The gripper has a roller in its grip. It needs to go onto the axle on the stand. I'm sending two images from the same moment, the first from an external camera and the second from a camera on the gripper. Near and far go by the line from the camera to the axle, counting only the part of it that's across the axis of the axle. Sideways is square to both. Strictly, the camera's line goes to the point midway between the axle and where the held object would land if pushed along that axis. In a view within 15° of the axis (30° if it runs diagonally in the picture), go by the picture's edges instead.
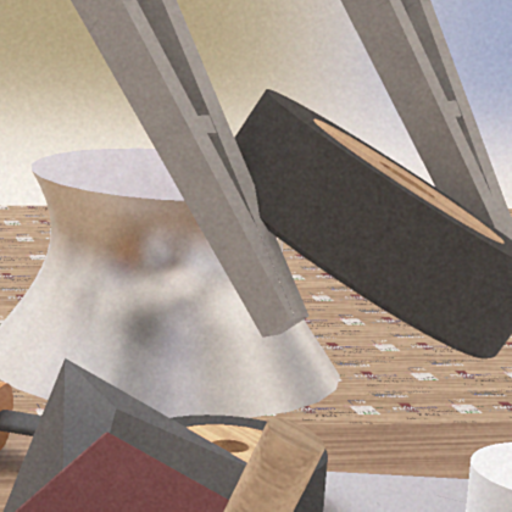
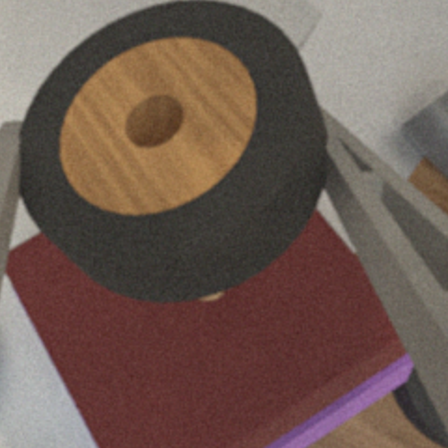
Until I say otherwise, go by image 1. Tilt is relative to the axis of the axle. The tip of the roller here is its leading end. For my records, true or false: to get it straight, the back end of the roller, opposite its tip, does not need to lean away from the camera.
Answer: True
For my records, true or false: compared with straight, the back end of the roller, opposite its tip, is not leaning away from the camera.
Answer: False
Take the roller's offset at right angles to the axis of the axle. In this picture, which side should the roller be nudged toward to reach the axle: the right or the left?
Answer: It should be nudged toward the right.
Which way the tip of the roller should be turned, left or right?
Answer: It should be turned to the right.
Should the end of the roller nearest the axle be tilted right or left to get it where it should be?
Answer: right
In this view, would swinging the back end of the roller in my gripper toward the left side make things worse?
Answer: No
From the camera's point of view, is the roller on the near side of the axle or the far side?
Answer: The far side.
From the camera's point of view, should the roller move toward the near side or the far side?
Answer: Toward the near side.
